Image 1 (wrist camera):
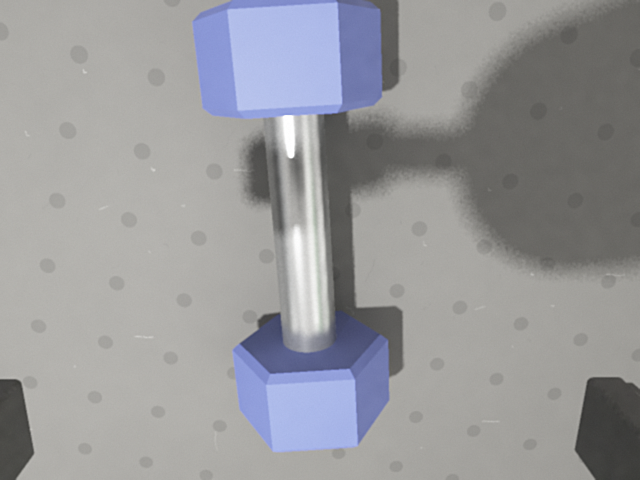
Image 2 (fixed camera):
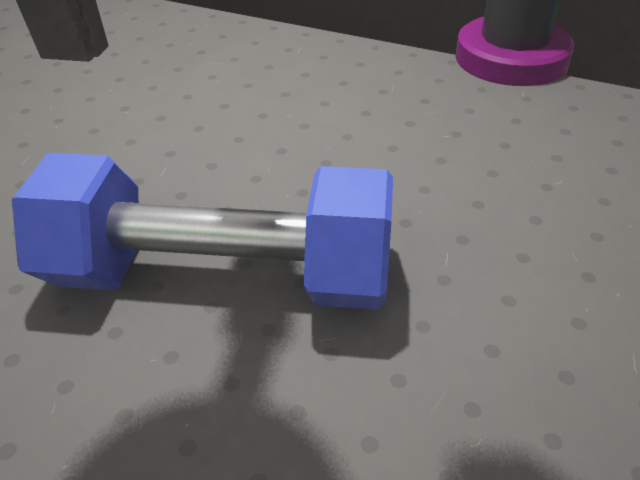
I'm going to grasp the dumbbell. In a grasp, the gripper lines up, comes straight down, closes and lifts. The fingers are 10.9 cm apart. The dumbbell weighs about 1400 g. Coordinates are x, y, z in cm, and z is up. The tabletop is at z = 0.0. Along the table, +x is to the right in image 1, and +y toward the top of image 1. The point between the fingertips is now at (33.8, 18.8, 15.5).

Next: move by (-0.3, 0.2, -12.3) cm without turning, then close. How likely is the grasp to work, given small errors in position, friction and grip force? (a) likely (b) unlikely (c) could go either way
c
